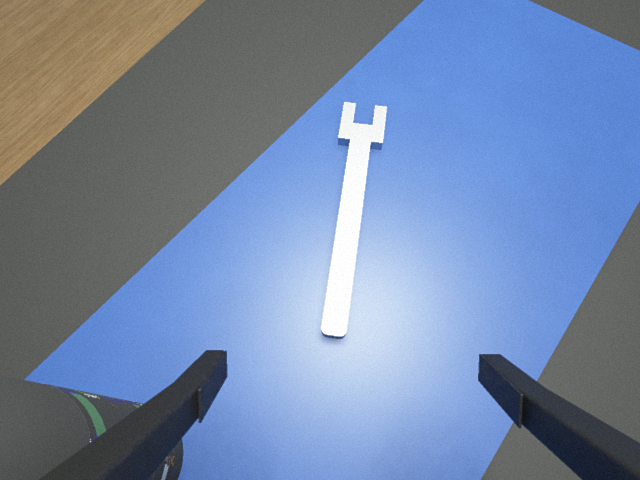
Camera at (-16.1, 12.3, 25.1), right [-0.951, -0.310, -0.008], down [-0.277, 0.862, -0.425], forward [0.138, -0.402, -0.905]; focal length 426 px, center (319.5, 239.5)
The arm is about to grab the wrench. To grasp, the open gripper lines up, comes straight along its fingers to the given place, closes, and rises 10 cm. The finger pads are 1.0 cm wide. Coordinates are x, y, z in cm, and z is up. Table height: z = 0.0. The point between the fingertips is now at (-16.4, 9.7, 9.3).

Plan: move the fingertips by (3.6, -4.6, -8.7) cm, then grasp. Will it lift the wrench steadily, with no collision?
No.

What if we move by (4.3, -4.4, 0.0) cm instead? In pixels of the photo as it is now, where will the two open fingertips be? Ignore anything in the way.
(175, 226) and (392, 228)

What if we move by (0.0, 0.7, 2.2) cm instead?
(203, 373) and (498, 377)

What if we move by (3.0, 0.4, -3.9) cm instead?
(180, 366) and (381, 369)

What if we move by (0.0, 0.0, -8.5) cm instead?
(259, 389) and (426, 391)

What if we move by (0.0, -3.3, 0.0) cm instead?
(260, 281) and (491, 284)

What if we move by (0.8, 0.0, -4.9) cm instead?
(233, 375) and (427, 378)

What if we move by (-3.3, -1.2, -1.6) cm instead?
(323, 366) and (553, 369)

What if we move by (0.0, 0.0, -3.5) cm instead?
(243, 376) and (451, 379)
